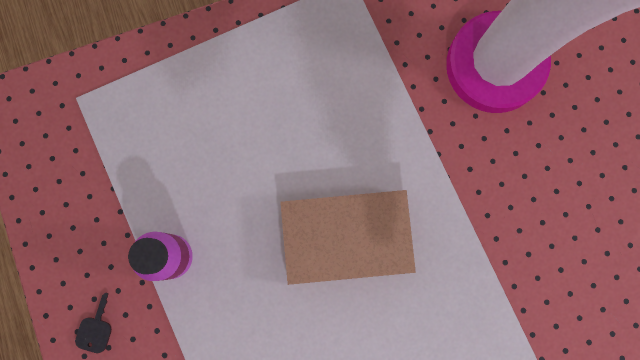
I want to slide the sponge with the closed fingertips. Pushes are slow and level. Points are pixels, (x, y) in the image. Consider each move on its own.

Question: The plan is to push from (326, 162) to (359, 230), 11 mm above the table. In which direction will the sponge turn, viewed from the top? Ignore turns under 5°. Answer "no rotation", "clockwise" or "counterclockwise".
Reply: clockwise

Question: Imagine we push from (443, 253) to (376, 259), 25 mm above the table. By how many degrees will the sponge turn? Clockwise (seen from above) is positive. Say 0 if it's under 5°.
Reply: 18

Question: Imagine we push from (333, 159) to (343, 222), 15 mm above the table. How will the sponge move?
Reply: It slides along with almost no turn.
